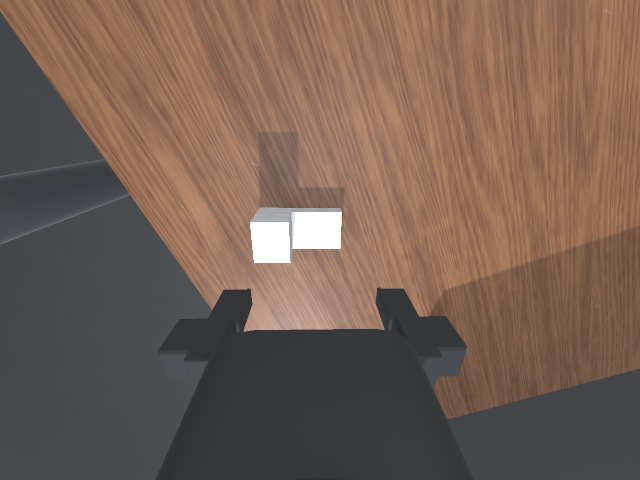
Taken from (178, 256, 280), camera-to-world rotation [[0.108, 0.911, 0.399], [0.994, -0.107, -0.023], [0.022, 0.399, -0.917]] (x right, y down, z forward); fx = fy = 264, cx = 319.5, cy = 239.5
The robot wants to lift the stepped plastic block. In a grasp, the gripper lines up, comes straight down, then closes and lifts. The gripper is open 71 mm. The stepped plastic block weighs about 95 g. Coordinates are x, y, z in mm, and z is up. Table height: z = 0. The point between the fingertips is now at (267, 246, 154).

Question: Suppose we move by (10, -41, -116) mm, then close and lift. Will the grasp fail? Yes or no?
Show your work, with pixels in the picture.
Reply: Open fingertips: (238, 239) and (310, 239)
Their height above the table: 38 mm
Way in: clear.
The fingers overlap it by 9 mm from their tips.
Width at the pads: 35 mm
Once gripped, the pads press on it head-on.
Weight: about 95 g
Center of mass: (287, 232), 14 mm horizontally from the middle of where it's gripped
The pads can hold that.
Answer: No

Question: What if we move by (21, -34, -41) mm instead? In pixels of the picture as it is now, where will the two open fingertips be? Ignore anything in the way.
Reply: (224, 291) and (319, 290)

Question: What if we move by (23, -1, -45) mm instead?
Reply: (269, 286) and (362, 285)

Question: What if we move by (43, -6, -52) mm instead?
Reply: (269, 303) and (356, 302)

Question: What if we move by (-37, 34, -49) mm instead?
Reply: (304, 203) and (408, 203)
